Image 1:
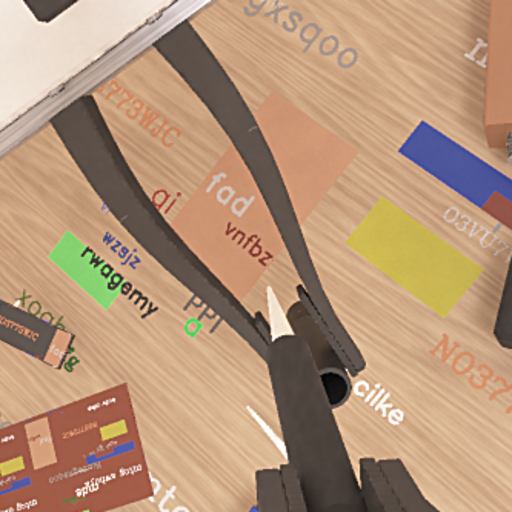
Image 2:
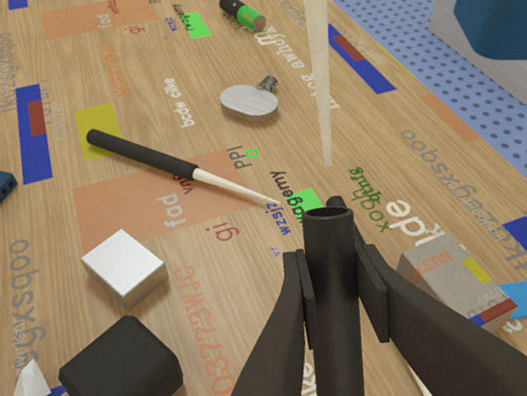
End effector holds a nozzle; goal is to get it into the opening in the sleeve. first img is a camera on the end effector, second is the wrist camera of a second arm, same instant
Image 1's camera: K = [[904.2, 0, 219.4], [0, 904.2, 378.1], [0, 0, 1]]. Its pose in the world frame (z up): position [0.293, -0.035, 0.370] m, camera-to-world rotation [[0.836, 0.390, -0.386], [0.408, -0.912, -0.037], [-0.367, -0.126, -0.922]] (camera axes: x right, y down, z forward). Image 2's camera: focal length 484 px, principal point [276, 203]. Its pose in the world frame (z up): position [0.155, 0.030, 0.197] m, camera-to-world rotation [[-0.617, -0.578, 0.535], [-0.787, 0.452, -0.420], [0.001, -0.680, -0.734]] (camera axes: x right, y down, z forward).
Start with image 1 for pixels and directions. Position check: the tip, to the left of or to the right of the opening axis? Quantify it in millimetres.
Left, 7.9 mm

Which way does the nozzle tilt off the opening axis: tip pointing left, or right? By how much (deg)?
Left, 0.4°

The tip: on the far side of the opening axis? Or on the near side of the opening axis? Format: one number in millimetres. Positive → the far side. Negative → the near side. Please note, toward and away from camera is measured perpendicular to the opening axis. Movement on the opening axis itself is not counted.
-41.8
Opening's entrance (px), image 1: [329, 389]
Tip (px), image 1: [268, 288]
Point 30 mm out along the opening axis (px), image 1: [343, 429]
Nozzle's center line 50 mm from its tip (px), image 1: [286, 348]
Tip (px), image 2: [328, 165]
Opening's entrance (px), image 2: [327, 211]
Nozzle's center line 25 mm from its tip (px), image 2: [316, 15]
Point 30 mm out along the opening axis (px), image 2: [318, 97]
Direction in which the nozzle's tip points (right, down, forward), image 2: [0.10, 0.98, 0.19]
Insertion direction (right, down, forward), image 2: [0.09, 0.98, 0.19]
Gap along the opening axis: 17.8 mm
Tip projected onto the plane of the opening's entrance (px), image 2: [335, 262]
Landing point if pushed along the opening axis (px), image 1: [264, 271]

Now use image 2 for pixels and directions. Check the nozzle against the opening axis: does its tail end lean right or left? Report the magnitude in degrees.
Left, 0.4°
